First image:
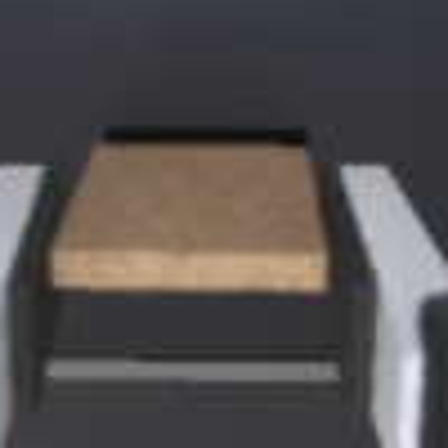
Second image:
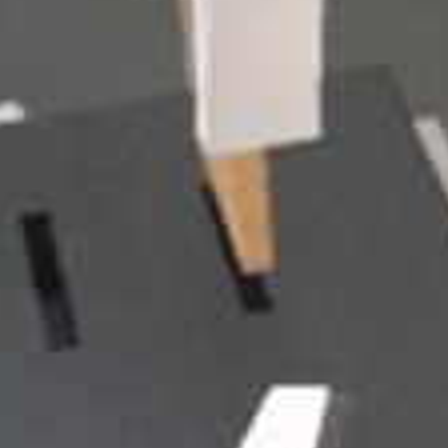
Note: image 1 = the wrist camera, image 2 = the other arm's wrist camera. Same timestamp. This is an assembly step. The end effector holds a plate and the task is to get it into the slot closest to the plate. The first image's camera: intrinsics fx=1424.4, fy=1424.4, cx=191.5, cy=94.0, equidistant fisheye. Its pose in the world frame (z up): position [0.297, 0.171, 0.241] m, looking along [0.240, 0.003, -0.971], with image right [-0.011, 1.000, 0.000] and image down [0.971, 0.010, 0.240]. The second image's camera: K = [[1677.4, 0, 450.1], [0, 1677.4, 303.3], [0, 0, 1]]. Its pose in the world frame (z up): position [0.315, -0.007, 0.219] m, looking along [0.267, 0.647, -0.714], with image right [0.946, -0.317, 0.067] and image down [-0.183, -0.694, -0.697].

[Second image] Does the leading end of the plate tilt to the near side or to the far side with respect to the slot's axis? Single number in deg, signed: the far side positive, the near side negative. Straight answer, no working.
2

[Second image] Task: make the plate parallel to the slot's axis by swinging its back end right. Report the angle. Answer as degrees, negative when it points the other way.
2

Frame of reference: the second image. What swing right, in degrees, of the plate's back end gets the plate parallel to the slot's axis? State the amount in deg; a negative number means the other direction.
2

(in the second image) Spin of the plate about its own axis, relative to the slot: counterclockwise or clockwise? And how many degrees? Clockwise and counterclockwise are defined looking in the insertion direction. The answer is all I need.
Counterclockwise, 1°

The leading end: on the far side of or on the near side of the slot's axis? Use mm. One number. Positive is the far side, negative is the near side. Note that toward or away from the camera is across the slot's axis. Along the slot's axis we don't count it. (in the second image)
-0.9
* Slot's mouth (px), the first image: [206, 143]
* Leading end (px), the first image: [201, 160]
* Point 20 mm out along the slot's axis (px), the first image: [207, 185]
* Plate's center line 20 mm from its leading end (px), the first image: [196, 197]
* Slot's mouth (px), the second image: [236, 244]
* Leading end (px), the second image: [233, 201]
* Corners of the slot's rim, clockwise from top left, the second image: [200, 183], [228, 178], [274, 309], [244, 314]
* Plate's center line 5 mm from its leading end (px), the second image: [231, 176]
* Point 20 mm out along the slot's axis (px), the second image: [232, 143]
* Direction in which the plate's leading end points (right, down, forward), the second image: [-0.03, 0.66, 0.75]
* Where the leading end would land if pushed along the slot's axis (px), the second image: [235, 248]
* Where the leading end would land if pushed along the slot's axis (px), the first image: [200, 141]
